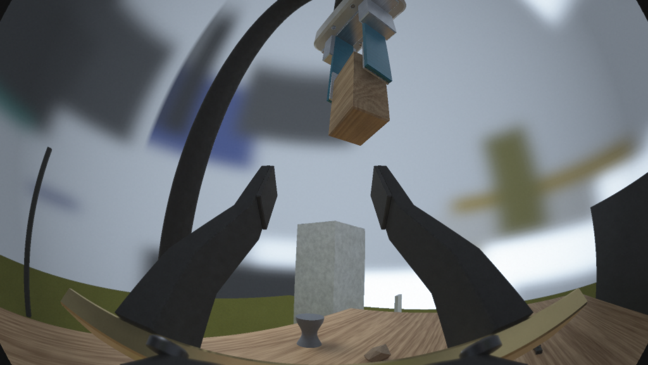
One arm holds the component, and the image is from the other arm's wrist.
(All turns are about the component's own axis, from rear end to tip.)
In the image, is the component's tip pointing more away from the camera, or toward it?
toward

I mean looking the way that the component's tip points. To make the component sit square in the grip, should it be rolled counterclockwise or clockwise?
counterclockwise

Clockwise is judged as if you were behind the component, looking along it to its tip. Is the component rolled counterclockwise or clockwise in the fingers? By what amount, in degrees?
clockwise, 10°

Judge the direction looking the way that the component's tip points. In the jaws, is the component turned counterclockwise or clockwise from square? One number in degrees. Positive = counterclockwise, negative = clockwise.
-10

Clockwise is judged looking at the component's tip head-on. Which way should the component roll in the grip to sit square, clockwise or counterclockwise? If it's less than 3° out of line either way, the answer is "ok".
clockwise
